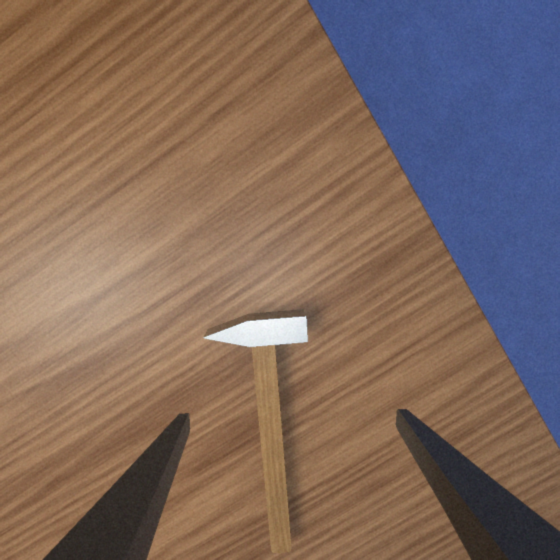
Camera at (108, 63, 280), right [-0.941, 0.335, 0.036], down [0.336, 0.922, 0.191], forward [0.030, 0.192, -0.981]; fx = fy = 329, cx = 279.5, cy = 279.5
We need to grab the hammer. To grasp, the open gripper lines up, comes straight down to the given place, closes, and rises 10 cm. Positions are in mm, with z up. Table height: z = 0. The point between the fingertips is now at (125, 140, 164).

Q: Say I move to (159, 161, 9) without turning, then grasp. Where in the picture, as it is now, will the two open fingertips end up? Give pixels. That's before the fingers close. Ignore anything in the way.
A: (204, 345) and (297, 344)

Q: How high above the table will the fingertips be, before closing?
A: 9 mm

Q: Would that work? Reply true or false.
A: true

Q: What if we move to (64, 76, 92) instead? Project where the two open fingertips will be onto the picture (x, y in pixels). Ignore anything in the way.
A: (278, 211) and (421, 211)

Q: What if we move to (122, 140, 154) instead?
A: (201, 404) and (393, 401)
